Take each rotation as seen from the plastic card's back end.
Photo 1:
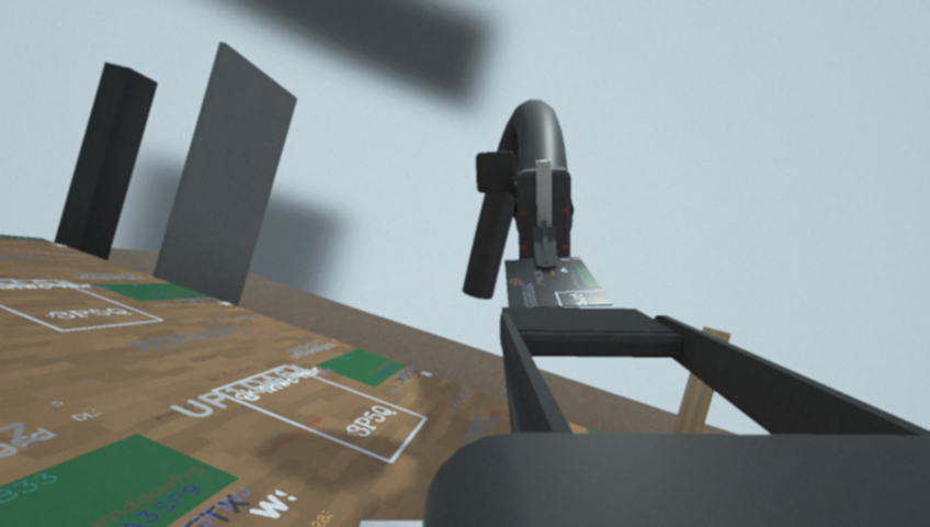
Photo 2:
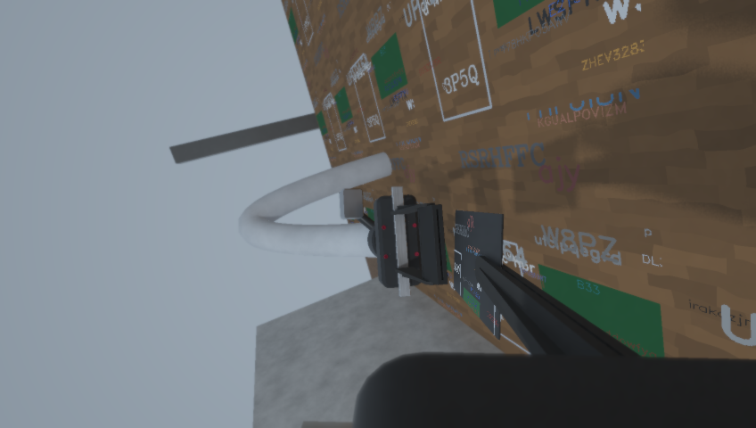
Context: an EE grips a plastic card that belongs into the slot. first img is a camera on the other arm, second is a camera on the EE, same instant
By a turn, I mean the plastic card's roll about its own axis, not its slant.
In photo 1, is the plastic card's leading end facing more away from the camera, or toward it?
toward

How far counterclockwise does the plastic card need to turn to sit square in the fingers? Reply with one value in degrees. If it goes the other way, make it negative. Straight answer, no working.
0
